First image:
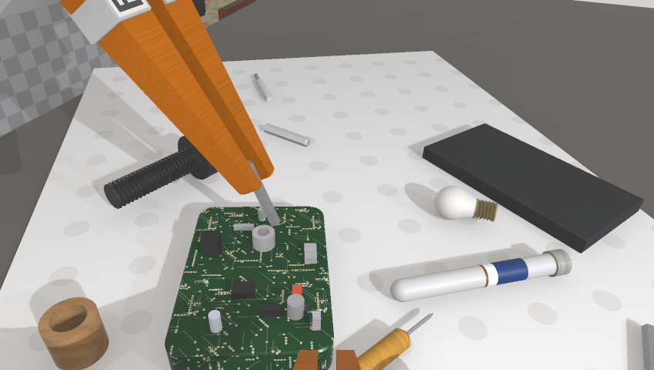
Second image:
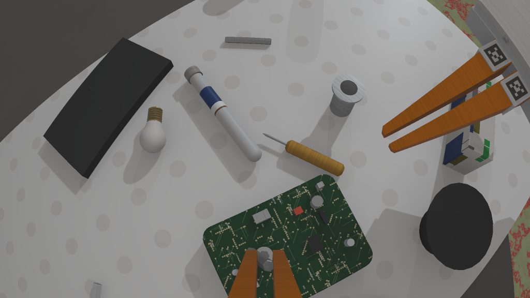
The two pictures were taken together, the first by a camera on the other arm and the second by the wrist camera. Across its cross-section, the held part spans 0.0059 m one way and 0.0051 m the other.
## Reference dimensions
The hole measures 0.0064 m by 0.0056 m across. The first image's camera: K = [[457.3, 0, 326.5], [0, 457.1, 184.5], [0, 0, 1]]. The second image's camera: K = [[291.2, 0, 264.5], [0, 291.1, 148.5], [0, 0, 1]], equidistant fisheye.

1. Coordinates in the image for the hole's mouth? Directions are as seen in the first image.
[263, 232]

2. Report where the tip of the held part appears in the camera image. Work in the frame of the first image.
[275, 222]

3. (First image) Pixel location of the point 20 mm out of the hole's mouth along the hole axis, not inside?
[261, 199]

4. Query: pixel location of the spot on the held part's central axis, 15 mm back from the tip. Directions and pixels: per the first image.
[265, 202]

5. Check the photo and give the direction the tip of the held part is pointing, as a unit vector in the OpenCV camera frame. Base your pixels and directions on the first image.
[0.22, 0.67, 0.71]

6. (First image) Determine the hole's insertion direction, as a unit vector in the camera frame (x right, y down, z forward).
[-0.04, 0.82, 0.57]

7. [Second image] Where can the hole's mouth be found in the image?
[264, 255]

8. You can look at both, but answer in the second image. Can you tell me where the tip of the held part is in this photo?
[250, 251]

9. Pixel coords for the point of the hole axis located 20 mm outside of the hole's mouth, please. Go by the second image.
[262, 256]

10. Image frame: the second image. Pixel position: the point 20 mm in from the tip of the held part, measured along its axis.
[258, 257]

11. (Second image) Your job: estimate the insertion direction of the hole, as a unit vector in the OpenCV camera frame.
[0.03, 0.35, 0.94]

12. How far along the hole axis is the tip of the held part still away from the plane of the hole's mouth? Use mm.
0.9 mm

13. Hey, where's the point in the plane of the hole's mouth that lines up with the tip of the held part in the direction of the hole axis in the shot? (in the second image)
[250, 251]

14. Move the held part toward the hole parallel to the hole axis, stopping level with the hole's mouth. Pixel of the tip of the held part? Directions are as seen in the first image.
[275, 223]

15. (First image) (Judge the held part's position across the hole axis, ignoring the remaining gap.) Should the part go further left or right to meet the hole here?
left

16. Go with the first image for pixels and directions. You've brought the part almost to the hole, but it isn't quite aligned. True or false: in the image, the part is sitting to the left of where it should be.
False

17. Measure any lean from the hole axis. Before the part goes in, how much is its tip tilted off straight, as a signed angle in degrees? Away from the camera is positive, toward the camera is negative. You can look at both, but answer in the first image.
+10°

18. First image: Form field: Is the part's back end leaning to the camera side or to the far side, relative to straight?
The back end leans 10° to the camera side.

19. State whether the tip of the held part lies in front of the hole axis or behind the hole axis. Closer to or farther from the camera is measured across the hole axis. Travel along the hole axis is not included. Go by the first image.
behind

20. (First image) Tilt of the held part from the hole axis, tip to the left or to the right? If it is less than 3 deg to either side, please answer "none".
right

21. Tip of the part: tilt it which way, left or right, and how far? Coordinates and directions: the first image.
16° to the left
